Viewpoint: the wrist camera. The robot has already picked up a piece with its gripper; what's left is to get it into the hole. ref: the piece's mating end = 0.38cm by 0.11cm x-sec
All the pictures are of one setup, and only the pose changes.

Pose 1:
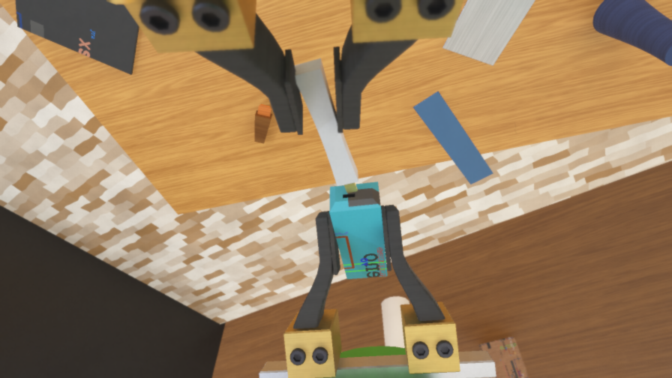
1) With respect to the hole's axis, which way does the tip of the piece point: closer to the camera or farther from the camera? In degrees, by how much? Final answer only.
Closer, 1°
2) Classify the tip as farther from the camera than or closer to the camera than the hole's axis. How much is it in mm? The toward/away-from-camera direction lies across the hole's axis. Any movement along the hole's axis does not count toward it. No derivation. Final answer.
Farther, 1 mm
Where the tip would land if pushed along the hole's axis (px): (352, 192)
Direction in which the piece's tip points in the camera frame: [0.27, 0.66, 0.70]
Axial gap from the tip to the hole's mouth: 1 mm

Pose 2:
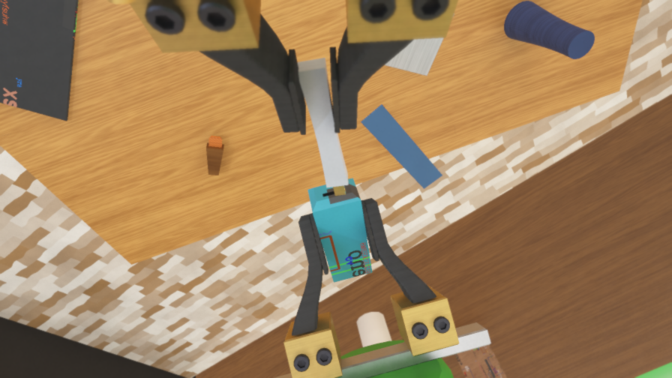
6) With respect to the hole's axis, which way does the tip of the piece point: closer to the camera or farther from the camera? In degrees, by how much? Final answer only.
Farther, 1°
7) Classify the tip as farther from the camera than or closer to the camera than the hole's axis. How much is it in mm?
Closer, 4 mm
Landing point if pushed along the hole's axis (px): (341, 198)
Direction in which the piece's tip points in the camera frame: [0.16, 0.69, 0.70]
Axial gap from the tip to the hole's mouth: 2 mm

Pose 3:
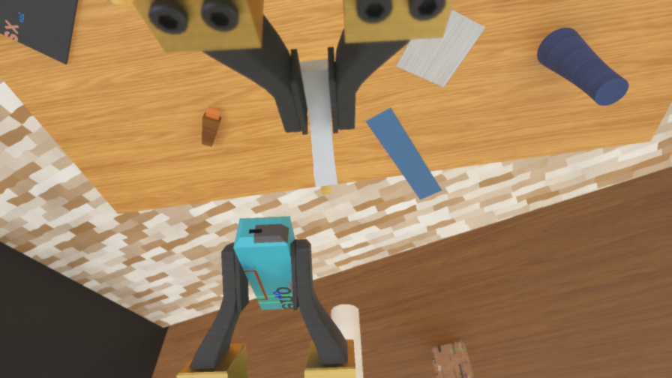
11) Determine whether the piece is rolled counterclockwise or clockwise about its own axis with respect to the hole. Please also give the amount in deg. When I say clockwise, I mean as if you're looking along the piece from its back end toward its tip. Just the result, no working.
Counterclockwise, 8°
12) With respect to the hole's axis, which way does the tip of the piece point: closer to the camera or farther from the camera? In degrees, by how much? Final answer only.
0°
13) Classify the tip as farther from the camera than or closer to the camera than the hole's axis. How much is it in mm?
Farther, 8 mm
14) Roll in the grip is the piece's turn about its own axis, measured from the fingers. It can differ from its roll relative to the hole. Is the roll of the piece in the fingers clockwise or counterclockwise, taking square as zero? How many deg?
Counterclockwise, 8°
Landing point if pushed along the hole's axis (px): (327, 197)
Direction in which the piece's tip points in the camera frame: [0.05, 0.68, 0.73]
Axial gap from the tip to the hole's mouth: 2 mm

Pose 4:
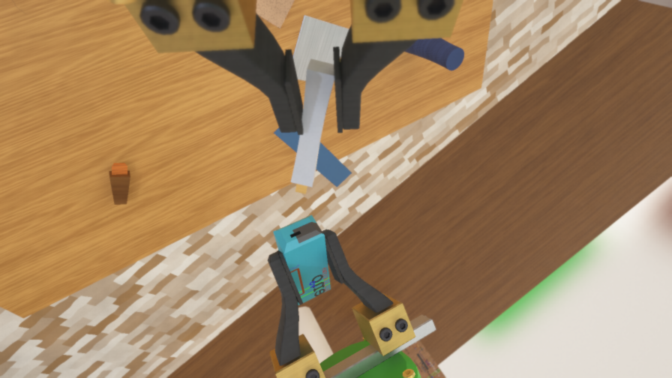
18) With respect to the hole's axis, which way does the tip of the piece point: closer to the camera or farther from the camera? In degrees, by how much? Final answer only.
Farther, 3°
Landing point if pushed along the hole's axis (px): (308, 233)
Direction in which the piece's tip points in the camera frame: [-0.19, 0.66, 0.72]
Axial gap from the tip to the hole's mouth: 26 mm

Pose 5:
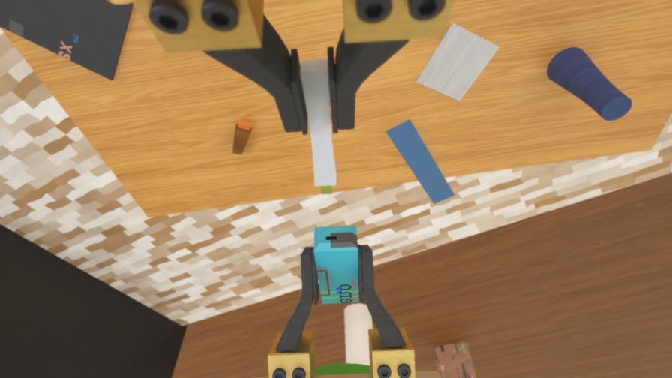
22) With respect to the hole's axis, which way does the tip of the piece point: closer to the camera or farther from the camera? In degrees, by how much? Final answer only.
0°
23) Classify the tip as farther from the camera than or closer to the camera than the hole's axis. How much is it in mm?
0 mm
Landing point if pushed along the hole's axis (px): (331, 238)
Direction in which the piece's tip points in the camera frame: [0.05, 0.68, 0.73]
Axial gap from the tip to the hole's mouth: 28 mm

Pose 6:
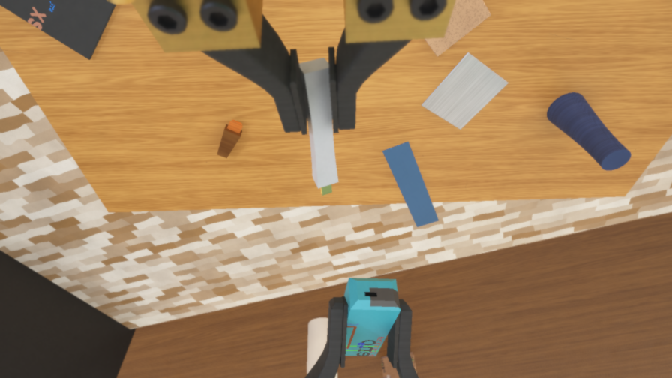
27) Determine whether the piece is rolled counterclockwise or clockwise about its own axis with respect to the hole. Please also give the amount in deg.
Counterclockwise, 20°
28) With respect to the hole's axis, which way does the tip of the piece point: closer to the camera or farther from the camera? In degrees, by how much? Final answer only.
Farther, 2°
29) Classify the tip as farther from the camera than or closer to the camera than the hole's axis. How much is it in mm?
Farther, 21 mm
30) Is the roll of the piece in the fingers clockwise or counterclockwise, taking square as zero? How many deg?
Counterclockwise, 20°
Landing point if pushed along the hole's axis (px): (321, 232)
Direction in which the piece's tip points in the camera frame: [0.05, 0.68, 0.73]
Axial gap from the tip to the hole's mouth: 24 mm

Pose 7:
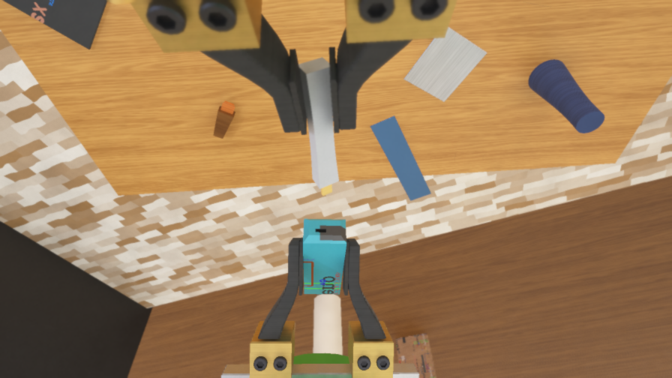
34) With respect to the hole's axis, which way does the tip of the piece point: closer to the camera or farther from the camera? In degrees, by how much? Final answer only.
Closer, 2°
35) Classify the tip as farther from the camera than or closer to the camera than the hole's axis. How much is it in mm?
Closer, 2 mm
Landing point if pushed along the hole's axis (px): (324, 235)
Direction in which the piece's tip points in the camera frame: [0.05, 0.68, 0.73]
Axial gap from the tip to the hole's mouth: 26 mm

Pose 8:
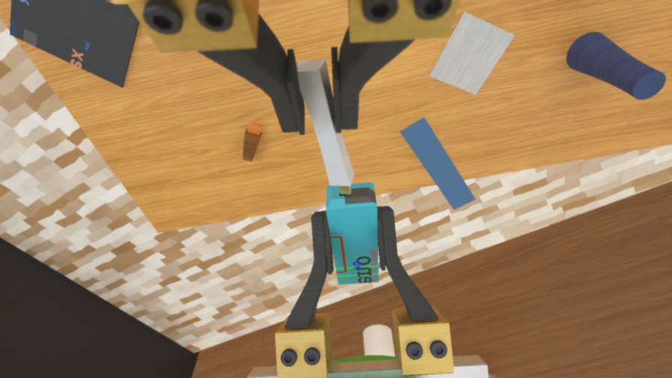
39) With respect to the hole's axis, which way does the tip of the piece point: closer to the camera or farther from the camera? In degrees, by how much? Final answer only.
Farther, 3°
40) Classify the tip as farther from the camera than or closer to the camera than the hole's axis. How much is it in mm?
Closer, 2 mm
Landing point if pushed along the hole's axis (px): (346, 196)
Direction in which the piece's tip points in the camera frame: [0.21, 0.69, 0.70]
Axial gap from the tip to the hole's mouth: 2 mm
